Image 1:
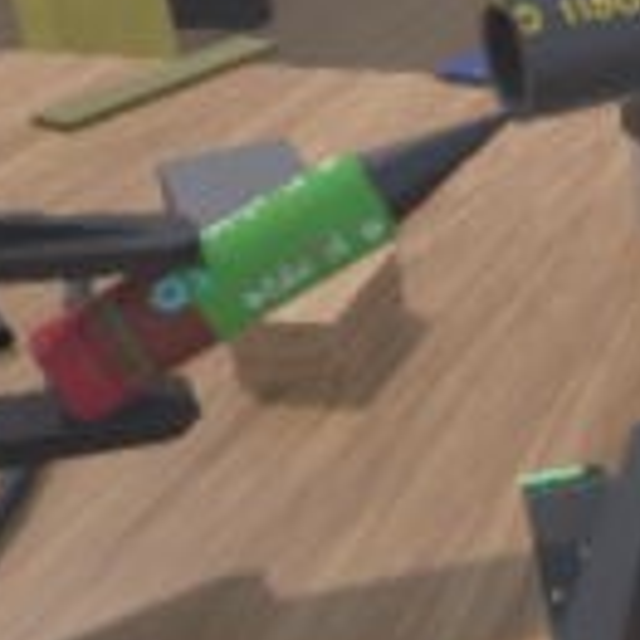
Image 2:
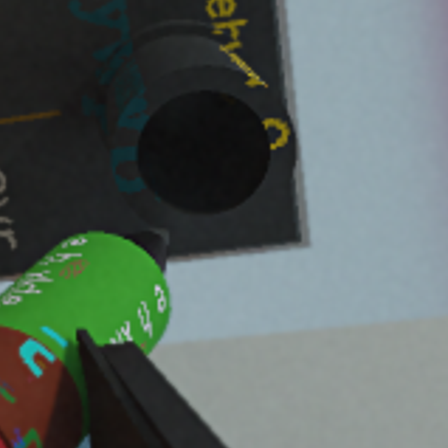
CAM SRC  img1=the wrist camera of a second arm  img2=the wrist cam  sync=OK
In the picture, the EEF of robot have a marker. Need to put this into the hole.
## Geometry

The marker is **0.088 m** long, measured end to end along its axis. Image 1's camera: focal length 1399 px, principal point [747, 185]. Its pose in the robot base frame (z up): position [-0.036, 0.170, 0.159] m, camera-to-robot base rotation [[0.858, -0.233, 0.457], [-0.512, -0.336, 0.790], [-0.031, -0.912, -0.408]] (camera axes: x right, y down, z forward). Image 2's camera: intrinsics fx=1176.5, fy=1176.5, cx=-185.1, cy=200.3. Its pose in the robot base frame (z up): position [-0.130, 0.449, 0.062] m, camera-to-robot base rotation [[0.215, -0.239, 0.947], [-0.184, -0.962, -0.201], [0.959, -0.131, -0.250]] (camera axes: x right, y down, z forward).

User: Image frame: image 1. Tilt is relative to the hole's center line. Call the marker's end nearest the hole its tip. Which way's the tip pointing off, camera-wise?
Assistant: Toward the camera.

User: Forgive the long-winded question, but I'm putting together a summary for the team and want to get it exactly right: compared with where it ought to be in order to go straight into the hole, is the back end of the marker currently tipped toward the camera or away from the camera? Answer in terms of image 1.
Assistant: Away

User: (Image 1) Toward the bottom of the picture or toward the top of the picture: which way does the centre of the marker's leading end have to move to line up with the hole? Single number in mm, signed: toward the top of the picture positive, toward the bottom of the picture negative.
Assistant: 10.5

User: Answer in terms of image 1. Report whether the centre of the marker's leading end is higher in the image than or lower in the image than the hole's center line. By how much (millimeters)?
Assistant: 10.5 mm lower

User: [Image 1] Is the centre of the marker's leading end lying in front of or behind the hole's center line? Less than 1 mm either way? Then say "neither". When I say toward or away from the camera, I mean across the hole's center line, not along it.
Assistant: In front

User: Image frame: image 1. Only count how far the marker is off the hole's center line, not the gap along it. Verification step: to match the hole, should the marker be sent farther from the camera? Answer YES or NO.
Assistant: YES

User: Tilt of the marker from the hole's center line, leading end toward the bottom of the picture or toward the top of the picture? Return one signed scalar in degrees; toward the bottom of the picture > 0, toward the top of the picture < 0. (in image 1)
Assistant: -18

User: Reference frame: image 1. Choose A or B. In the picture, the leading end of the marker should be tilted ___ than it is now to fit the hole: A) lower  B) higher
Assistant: A
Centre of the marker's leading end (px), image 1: [511, 112]
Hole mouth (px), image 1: [505, 56]
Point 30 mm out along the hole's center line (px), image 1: [347, 88]
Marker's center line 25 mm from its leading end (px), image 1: [391, 183]
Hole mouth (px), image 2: [202, 154]
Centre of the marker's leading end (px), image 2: [162, 234]
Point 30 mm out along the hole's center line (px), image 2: [225, 201]
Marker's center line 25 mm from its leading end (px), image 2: [111, 288]
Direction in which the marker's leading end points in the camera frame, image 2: [0.51, -0.27, 0.82]
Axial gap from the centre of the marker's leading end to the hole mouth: 3.8 mm
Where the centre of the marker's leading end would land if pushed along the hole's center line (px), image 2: [161, 227]
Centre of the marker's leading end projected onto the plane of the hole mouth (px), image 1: [530, 108]

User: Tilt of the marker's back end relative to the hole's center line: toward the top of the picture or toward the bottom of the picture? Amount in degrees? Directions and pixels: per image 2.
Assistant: 3° down

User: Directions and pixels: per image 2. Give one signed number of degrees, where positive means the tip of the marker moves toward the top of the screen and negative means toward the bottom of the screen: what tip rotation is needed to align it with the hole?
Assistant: -3

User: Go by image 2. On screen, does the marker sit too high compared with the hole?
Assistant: No

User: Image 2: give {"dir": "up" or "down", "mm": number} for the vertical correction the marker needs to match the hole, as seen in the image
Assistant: {"dir": "up", "mm": 11.8}
